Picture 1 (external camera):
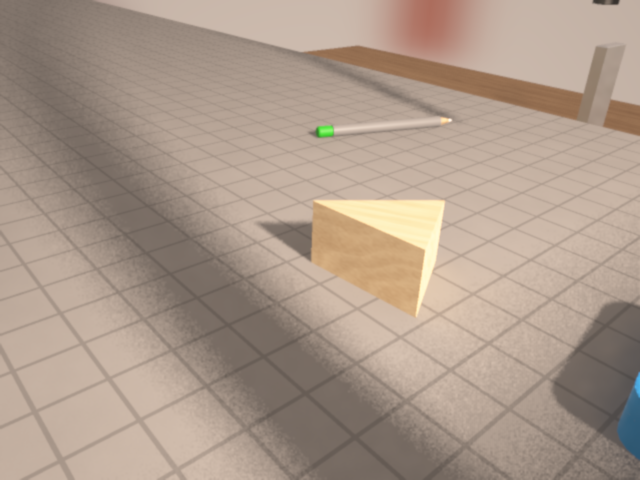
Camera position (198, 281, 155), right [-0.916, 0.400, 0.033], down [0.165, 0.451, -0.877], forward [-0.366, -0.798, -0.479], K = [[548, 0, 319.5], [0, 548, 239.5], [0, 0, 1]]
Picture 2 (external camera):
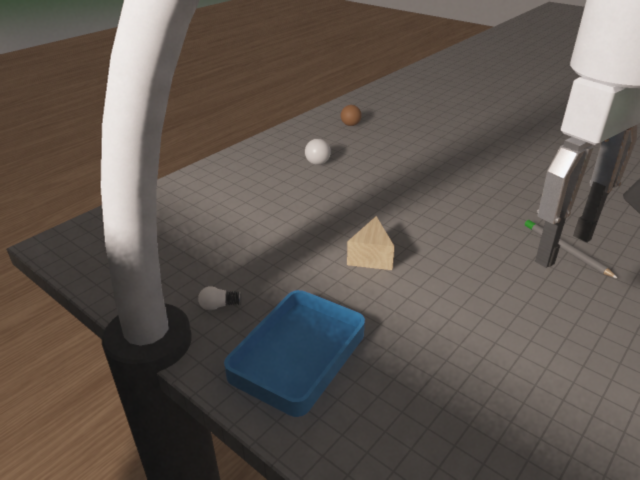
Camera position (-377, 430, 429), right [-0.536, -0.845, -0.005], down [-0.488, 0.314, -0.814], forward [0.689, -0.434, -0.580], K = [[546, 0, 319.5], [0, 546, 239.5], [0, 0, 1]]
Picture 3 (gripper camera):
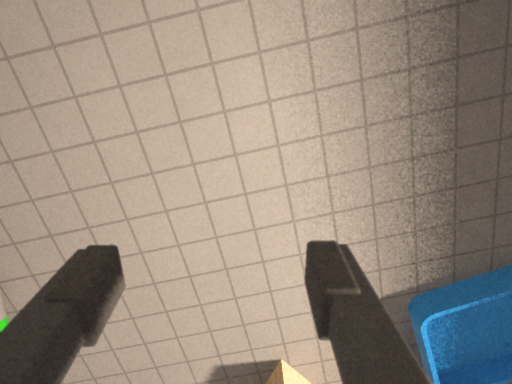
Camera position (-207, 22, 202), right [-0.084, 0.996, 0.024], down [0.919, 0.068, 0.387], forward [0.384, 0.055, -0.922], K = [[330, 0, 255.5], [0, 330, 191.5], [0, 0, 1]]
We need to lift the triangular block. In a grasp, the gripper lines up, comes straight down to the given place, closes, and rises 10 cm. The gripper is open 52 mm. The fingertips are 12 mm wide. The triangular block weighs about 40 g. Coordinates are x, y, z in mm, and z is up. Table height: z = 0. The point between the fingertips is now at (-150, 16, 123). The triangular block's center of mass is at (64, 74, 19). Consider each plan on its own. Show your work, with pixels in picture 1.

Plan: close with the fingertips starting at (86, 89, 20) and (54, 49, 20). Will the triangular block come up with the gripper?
Open fingertips: (364, 268) and (382, 221)
Their height above the table: 20 mm
Way in: clear.
The fingers overlap it by 18 mm from their tips.
Width at the pads: 36 mm
Once gripped, the pads press on it about 25° from head-on.
Weight: about 40 g
Center of mass: (389, 247), 8 mm horizontally from the middle of where it's gripped
The pads can hold that.
Answer: Yes.

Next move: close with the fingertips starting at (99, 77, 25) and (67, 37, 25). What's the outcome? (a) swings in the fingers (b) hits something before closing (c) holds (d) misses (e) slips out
Open fingertips: (329, 251) and (352, 207)
Their height above the table: 25 mm
Way in: clear.
The fingers overlap it by 12 mm from their tips.
Width at the pads: 20 mm
Once gripped, the pads press on it about 25° from head-on.
Weight: about 40 g
Center of mass: (389, 247), 26 mm horizontally from the middle of where it's gripped
The pads can hold that.
Answer: c

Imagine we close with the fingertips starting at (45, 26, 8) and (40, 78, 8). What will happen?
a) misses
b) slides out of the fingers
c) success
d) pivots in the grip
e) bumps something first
Open fingertips: (375, 220) and (430, 260)
Their height above the table: 8 mm
Way in: a finger hits the triangular block at (428, 214).
Answer: e

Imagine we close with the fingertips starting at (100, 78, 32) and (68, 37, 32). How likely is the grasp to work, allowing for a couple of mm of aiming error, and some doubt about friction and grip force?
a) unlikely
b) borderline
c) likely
Open fingertips: (328, 239) and (352, 196)
Their height above the table: 32 mm
Way in: clear.
The fingers overlap it by 5 mm from their tips.
Width at the pads: 19 mm
Once gripped, the pads press on it about 25° from head-on.
Weight: about 40 g
Center of mass: (389, 247), 26 mm horizontally from the middle of where it's gripped
The pads can hold that.
Answer: c

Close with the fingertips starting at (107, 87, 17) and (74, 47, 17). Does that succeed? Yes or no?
Open fingertips: (322, 280) and (346, 230)
Their height above the table: 17 mm
Way in: clear.
The fingers overlap it by 20 mm from their tips.
Width at the pads: 18 mm
Once gripped, the pads press on it about 25° from head-on.
Weight: about 40 g
Center of mass: (389, 247), 25 mm horizontally from the middle of where it's gripped
The pads can hold that.
Answer: Yes
